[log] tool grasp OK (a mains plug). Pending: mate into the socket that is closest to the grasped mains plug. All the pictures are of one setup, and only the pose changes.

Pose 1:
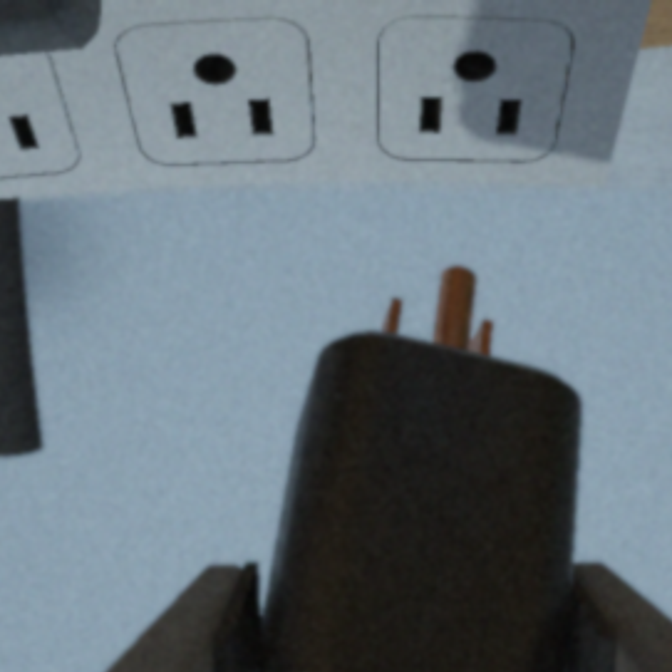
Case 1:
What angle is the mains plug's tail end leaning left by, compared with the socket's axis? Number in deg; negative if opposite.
8
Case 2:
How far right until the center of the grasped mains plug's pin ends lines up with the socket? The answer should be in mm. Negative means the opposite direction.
5.5

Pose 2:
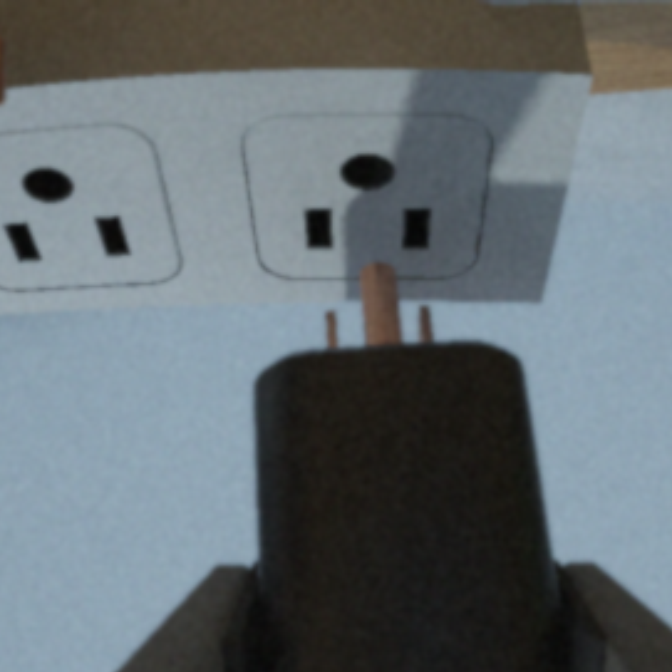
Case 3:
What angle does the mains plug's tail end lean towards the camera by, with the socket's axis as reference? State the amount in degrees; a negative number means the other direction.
-1
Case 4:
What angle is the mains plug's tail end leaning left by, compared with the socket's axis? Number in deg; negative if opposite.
-4
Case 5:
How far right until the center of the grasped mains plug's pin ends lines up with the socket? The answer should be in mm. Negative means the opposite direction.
-1.2

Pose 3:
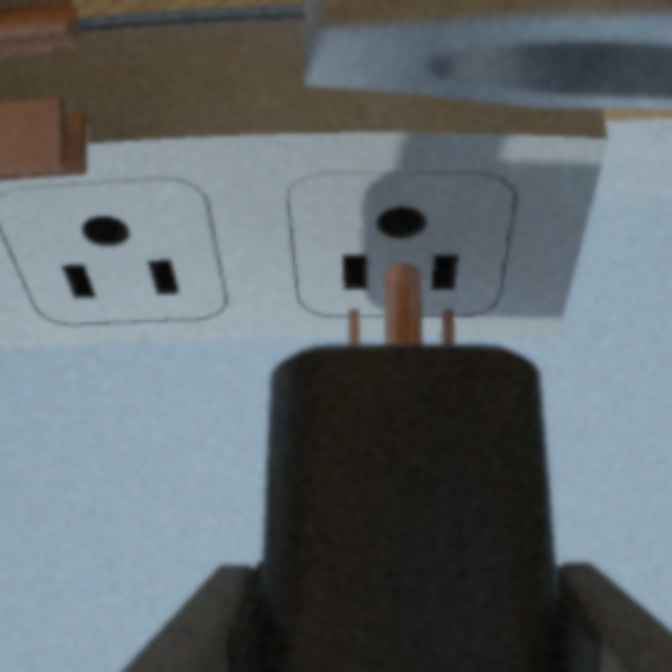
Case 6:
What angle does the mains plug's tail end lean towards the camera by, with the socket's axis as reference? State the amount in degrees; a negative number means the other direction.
0
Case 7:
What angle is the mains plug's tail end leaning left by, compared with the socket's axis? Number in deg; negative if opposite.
0
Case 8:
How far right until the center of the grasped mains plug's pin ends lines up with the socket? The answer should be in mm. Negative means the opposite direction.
0.0

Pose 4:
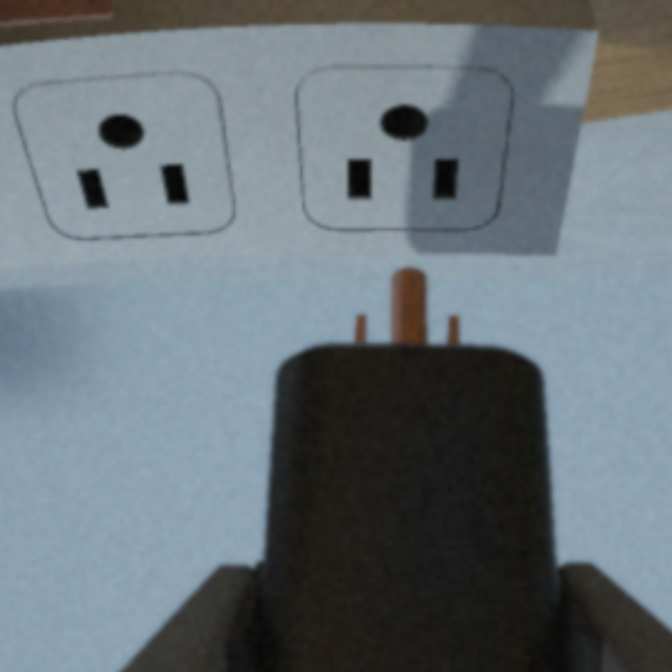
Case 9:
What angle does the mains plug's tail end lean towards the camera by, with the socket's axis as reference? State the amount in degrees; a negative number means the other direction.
-3
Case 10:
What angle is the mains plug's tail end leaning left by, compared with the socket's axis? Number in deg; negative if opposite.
1
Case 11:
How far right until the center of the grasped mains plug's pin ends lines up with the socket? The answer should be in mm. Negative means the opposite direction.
0.0

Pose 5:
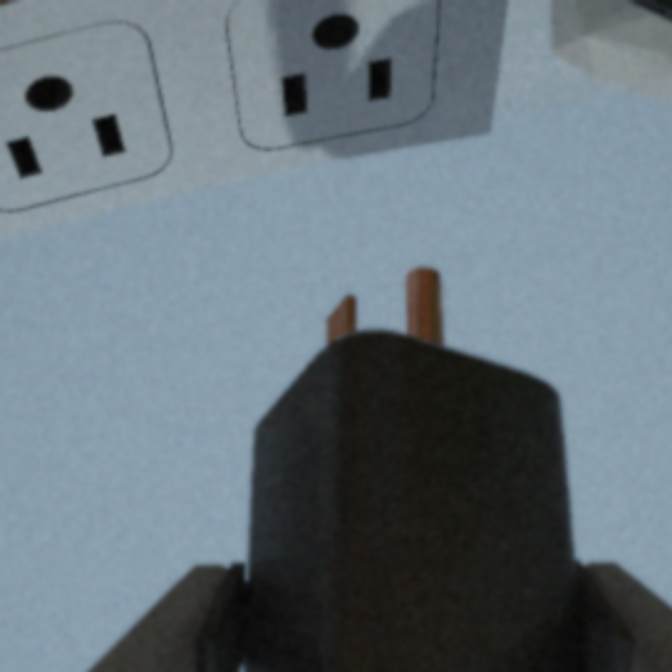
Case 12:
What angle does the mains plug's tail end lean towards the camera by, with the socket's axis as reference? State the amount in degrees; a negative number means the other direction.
5
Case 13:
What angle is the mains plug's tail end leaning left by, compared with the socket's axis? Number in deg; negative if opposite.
14

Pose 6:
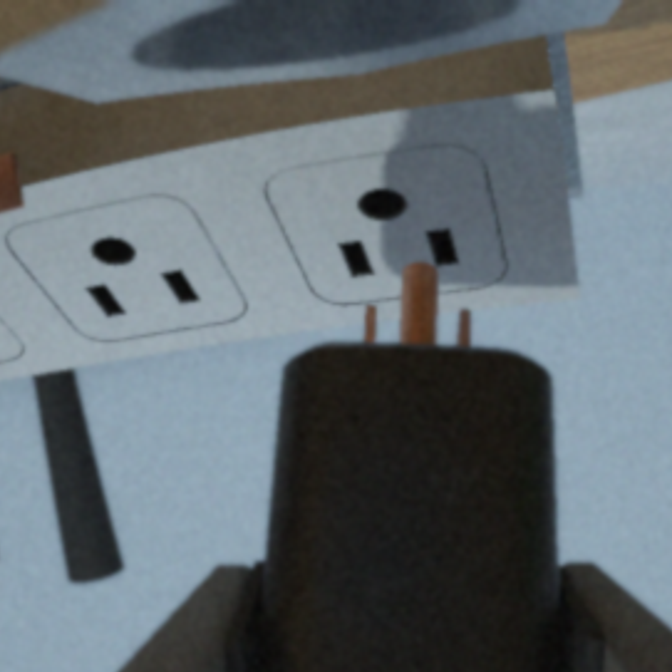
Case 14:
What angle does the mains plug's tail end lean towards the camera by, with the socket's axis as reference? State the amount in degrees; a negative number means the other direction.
0
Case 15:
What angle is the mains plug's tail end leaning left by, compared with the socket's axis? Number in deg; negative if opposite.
2
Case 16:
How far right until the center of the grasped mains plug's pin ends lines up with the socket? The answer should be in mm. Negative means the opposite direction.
-3.7

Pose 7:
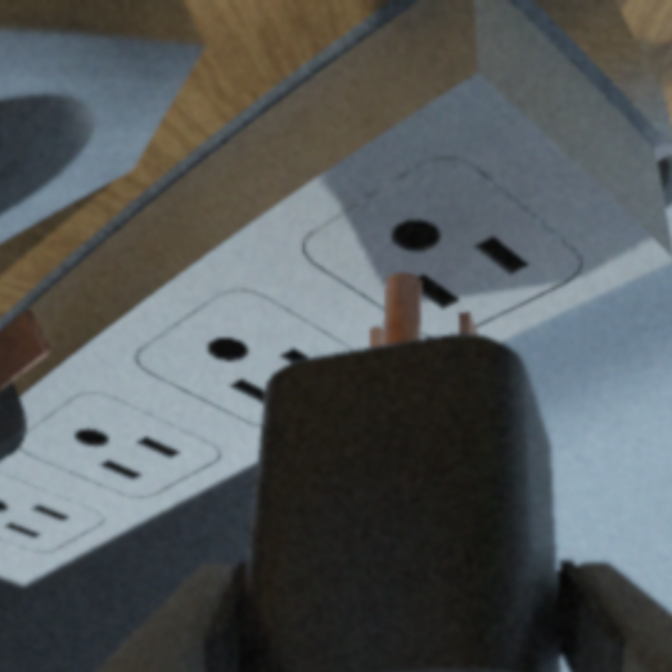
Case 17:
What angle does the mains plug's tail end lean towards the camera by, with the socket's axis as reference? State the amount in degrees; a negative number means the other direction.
2
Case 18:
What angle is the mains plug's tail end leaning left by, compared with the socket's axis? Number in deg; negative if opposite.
0
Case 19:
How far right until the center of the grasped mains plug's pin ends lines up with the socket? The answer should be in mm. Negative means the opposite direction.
3.9

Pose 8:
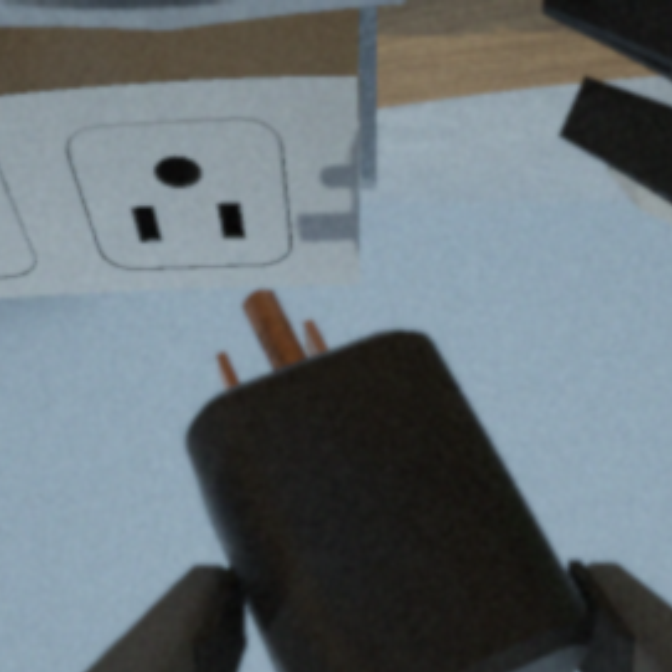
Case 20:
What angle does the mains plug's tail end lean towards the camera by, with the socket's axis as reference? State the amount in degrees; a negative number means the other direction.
6
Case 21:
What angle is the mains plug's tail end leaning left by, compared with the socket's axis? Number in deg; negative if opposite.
-23
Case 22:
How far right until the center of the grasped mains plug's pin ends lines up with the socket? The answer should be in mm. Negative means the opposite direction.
-12.5
